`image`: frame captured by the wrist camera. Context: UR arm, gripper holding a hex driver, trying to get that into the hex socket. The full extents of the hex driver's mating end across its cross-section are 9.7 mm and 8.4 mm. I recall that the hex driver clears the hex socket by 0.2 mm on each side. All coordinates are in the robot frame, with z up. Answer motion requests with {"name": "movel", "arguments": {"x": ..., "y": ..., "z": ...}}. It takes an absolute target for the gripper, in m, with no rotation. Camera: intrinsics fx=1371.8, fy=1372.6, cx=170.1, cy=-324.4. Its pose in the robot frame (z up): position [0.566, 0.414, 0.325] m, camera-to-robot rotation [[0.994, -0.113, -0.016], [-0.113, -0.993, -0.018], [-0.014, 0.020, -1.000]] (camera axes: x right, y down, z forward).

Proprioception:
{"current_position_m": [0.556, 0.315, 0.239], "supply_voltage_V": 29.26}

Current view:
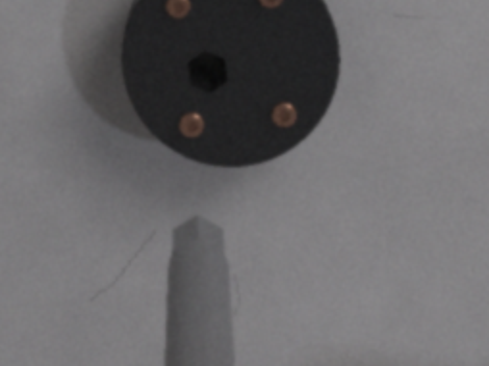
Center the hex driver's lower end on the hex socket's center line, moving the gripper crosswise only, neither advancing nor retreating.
{"name": "movel", "arguments": {"x": 0.559, "y": 0.316, "z": 0.239}}
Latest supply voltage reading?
29.26 V
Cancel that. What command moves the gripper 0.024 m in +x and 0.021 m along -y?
{"name": "movel", "arguments": {"x": 0.580, "y": 0.294, "z": 0.239}}
